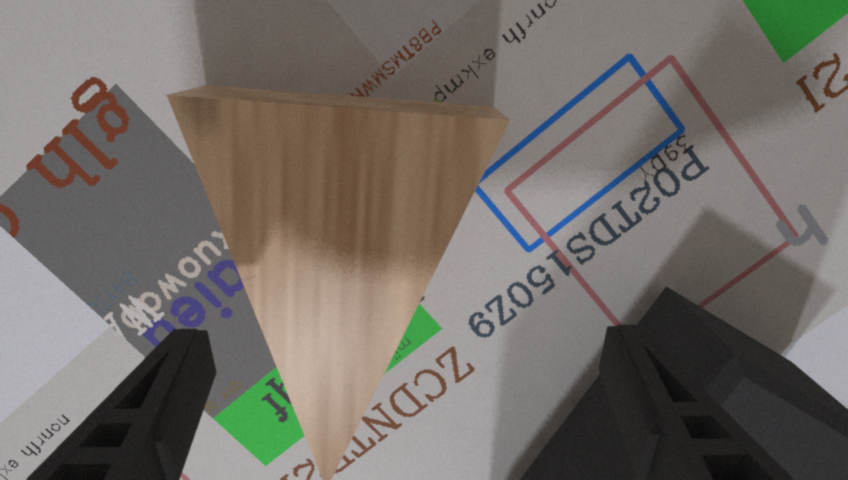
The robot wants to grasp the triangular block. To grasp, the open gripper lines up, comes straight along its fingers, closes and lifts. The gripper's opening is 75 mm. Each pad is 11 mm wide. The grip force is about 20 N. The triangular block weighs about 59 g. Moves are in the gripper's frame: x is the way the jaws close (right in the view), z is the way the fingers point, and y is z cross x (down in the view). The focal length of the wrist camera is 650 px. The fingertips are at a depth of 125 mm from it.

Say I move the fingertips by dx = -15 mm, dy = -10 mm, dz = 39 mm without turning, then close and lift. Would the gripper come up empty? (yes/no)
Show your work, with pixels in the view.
Open fingertips: [181, 203] and [501, 202]
Their height above the table: 19 mm
Way in: clear.
The fingers overlap it by 11 mm from their tips.
Width at the pads: 58 mm
Once gripped, the pads press on it about 20° from head-on.
Weight: about 59 g
Center of mass: [341, 233]
The pads can hold that.
Answer: no
